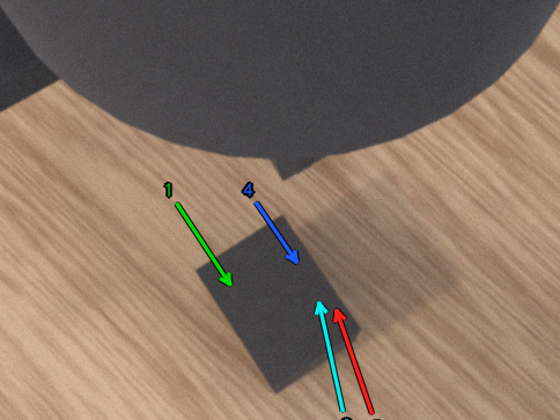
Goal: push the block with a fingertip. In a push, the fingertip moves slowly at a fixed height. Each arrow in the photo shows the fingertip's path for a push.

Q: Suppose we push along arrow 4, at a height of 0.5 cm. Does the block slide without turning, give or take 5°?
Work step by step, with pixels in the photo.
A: The push goes from [256, 203] to [296, 261].
In the photo, it goes mostly down.
The center of mass is at [279, 308]. Projected to the push's height, it's at [280, 314].
The push's line passes right of the center of mass.
Pushing down, right of the center of mass, turns it clockwise.
Answer: No
